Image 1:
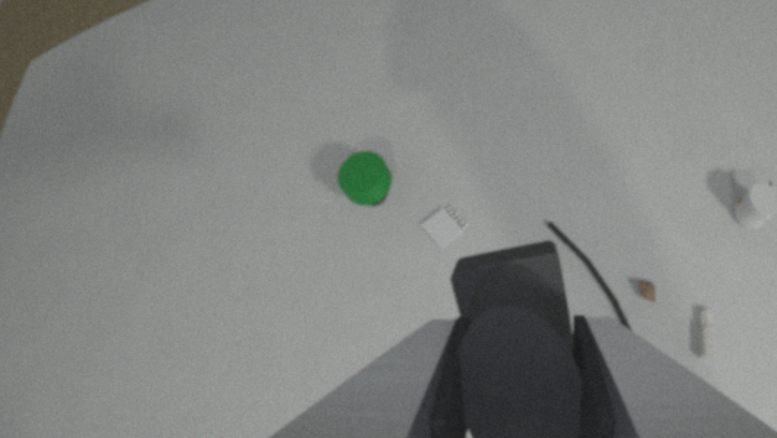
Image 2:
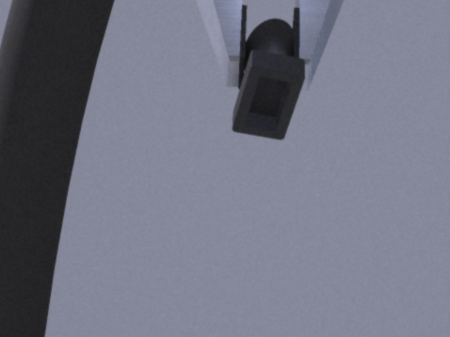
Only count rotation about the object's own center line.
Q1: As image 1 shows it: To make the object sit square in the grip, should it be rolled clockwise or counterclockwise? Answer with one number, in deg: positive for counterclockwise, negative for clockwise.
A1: -11
